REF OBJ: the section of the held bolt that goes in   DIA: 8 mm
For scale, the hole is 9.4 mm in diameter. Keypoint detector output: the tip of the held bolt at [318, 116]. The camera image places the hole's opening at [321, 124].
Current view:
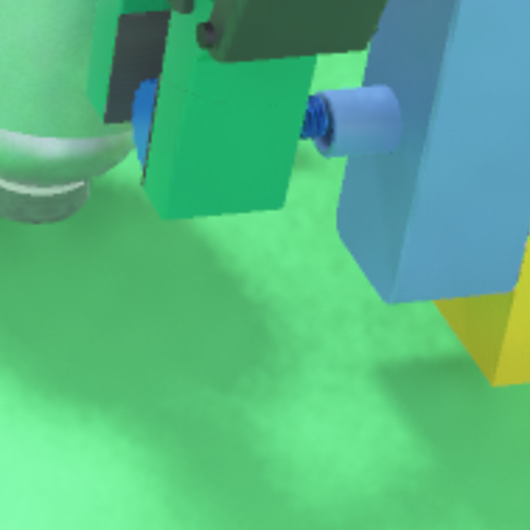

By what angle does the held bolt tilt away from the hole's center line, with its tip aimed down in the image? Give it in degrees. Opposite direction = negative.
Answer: 0
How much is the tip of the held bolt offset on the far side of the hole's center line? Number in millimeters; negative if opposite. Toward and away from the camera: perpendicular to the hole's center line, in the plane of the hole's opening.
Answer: -2.0
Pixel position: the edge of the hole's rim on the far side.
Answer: [310, 125]
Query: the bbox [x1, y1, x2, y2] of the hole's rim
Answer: [310, 98, 333, 150]
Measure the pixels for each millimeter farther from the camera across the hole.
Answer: 2.3
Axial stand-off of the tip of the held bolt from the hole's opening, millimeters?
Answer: 1.3 mm
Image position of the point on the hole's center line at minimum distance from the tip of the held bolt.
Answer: [315, 125]
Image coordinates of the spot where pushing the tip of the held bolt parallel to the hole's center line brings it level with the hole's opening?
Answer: [325, 116]
